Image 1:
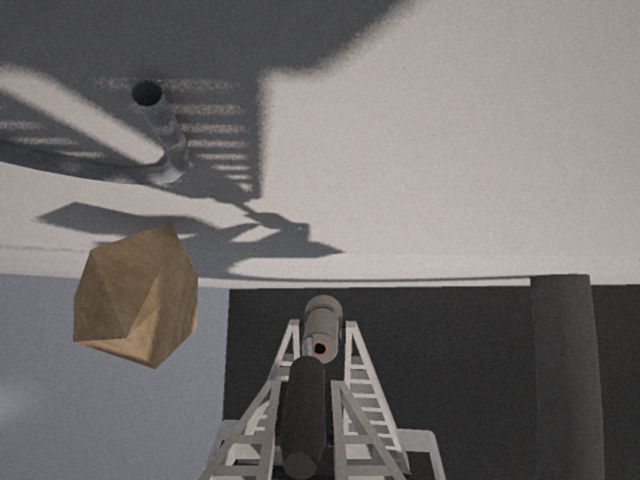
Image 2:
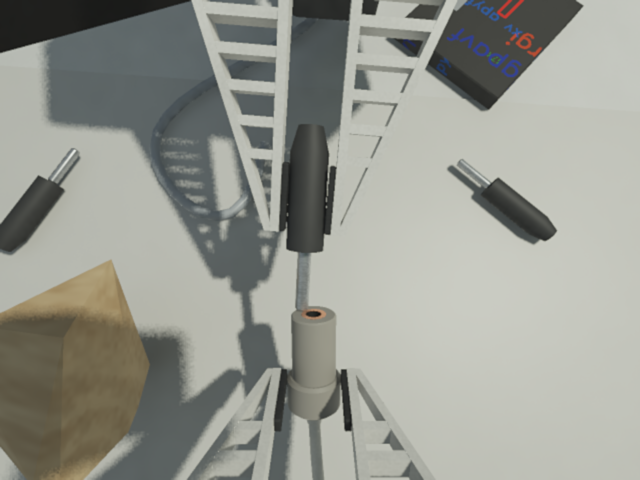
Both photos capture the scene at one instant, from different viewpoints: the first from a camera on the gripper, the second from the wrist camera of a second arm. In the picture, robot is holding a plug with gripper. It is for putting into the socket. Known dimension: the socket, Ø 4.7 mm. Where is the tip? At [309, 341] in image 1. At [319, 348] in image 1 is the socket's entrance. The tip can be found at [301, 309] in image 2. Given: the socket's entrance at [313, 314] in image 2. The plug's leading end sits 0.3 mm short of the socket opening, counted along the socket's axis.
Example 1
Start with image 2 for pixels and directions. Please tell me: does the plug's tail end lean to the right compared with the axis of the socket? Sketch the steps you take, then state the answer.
Tip at [301, 309]
50 mm back along its center line: [310, 133]
If it were straight, that would be at [299, 132]
The difference has a component of 11.5 px to the right
At about 3.73 px/mm, that's 11.5 / 3.73 = 3.1 mm
Its tail end leans asin(3.1 / 50) = 4° that way, so its tip points to the left
Answer: yes

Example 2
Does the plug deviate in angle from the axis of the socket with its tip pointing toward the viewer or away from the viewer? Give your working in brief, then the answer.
If it were straight, the plug would be seen about 67° from end-on
It's seen about 70° from end-on
Its tail end leans 70 - 67 = 3° away from the viewer, so its tip points toward the viewer
Answer: toward

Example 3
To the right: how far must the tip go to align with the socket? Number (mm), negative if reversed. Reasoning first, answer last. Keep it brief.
Tip at [301, 309], socket at [313, 314]
Gap along the axis ≈ 0.3 mm
Pushed straight in, it lands at [301, 310]
Its miss has a component of 12.0 px to the left
Scale that way ≈ 3.44 px/mm
Offset = 12.0 / 3.44 = 3.5 mm
Answer: 3.5

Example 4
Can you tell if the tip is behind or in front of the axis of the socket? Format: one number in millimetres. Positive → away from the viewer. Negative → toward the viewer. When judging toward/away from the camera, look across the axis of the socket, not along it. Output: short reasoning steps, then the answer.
Image 2: tip at [301, 309], socket at [313, 314]
Image 1: tip at [309, 341], socket at [319, 348]
Let g be the gap along the axis, d the offset away from image 2's camera, and s the offset to the right in image 2
s ≈ -3.5 mm
In image 2 it looks 1.4 mm out along the axis: 0.92 g + 0.4 d + 0.01 s = 1.4
In image 1 it looks -2.0 mm out along the axis: 0.55 g - 0.83 d - 0.12 s = -2.0
Solving: g = 0.2 mm, d = 3.1 mm
Answer: 3.1
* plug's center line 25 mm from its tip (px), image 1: [306, 385]
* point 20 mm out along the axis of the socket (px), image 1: [314, 386]
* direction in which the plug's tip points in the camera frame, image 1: [0.01, -0.22, 0.97]
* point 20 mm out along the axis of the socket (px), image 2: [313, 246]
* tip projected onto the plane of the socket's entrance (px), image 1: [309, 341]
